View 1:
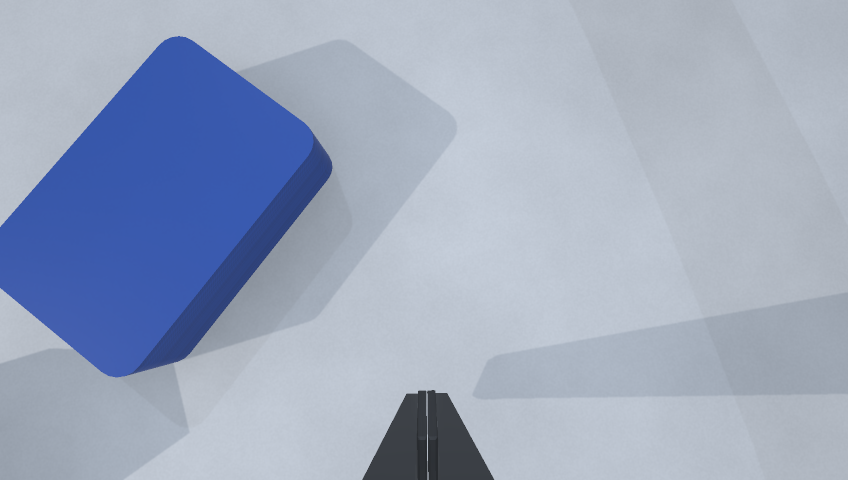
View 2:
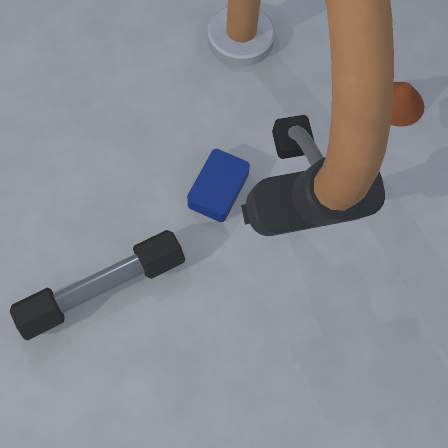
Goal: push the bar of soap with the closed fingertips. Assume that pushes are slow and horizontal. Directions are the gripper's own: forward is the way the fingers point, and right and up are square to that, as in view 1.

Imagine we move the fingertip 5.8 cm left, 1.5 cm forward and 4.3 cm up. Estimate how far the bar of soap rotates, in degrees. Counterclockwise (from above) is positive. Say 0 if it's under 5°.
0

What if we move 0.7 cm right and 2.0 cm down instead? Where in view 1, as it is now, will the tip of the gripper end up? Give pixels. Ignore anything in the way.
(453, 476)

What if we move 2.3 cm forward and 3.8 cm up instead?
(425, 248)
